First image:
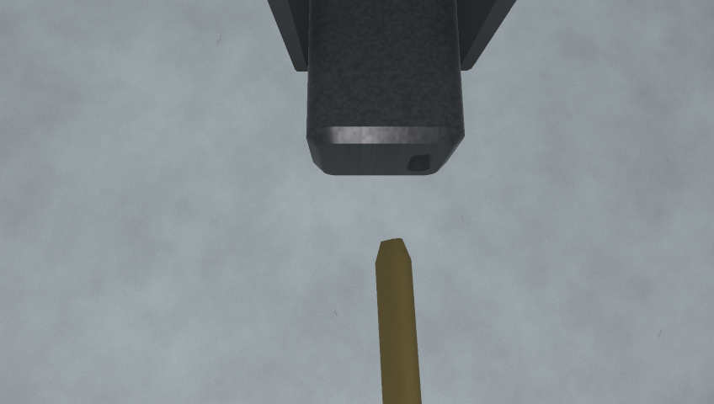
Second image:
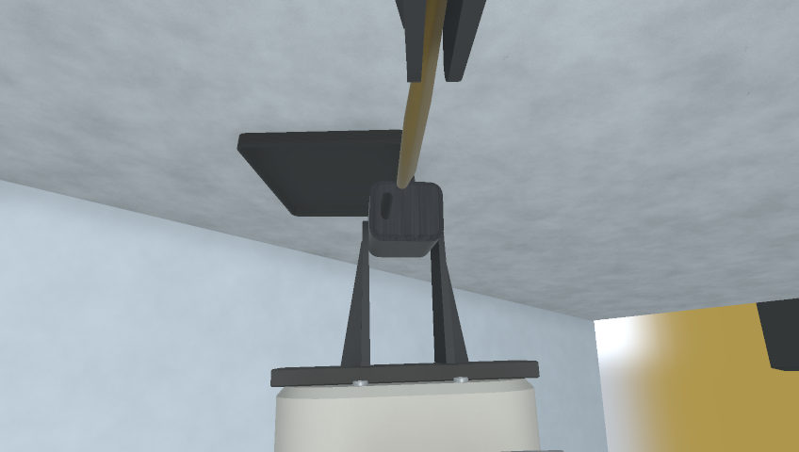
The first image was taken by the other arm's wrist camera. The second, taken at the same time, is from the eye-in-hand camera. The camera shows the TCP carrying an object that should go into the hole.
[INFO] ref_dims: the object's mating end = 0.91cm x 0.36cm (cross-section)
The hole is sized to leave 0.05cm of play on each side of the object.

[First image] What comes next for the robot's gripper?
Swing the object's tail end 2.3° left, pivoting on its leading end. Twist it 30.0° counterclockwise, as seen from its tail end. Move the object 5.9 mm right and 4.0 mm to the near side. Then guide it straight in.
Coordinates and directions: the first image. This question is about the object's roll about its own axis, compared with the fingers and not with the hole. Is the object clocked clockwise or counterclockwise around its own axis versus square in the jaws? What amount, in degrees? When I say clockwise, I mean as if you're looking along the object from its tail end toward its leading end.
clockwise, 29.8°
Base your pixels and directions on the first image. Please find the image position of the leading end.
(391, 240)
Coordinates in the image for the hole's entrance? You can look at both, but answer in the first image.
(420, 163)
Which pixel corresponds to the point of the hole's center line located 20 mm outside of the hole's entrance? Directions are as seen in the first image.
(424, 271)
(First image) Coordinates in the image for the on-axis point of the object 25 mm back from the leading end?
(400, 380)
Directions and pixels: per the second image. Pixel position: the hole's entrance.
(387, 205)
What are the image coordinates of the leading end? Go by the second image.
(405, 180)
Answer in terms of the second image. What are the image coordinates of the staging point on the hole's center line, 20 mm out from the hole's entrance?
(390, 188)
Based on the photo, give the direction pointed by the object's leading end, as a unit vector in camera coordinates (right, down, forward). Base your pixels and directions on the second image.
[-0.04, 0.23, 0.97]
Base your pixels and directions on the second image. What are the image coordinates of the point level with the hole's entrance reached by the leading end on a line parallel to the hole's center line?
(401, 193)
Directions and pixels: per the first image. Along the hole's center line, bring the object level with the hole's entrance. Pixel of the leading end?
(389, 170)
